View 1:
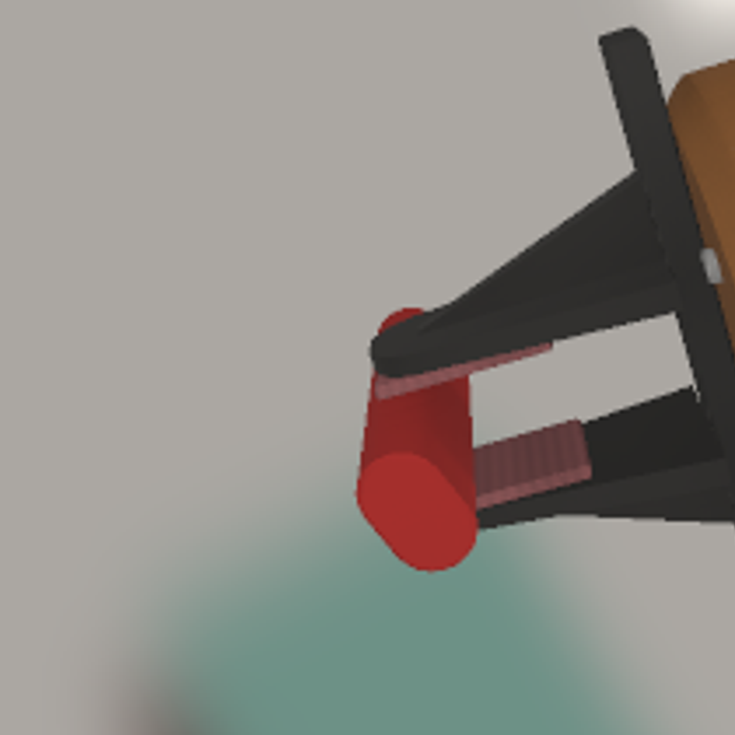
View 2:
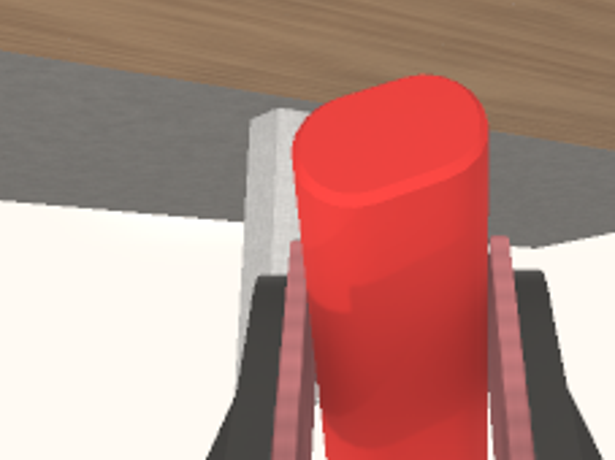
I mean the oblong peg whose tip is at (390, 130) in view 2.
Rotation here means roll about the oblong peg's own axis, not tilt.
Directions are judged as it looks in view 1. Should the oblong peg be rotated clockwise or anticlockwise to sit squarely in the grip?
Clockwise
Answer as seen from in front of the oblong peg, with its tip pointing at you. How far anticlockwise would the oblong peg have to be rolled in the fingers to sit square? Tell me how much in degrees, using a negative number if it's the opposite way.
-19
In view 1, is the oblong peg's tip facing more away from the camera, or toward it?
Toward
